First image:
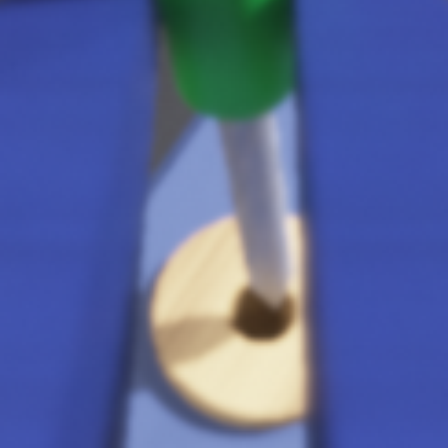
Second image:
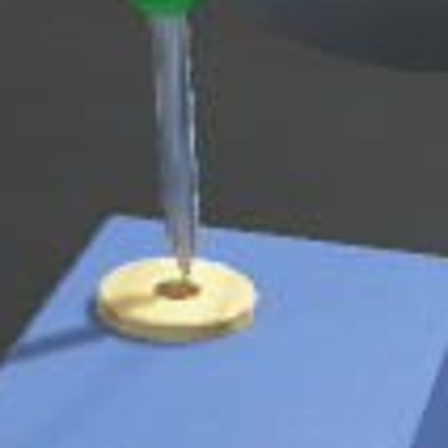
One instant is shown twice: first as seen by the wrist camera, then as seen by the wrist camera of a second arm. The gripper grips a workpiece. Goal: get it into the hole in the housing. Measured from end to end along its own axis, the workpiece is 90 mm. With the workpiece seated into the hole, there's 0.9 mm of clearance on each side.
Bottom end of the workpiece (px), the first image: [275, 304]
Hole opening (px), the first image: [262, 310]
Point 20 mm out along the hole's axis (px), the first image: [262, 196]
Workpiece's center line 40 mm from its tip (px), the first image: [229, 21]
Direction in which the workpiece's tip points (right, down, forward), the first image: [0.08, 0.59, 0.81]
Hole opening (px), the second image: [176, 288]
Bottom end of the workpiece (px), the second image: [185, 279]
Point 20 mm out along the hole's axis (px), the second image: [181, 128]
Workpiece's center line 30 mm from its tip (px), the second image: [169, 33]
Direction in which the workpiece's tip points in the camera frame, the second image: [0.06, 0.88, 0.46]
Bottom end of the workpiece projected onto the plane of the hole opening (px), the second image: [185, 287]
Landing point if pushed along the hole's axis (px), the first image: [275, 310]
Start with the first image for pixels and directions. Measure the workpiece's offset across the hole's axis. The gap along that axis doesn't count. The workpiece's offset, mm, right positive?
1.1 mm
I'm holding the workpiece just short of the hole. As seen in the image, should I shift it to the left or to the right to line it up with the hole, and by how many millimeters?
To the left, 1.1 mm
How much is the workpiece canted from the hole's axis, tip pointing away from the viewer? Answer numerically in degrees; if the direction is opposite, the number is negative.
-2
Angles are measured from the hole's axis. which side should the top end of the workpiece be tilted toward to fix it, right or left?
right
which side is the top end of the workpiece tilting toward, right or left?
left
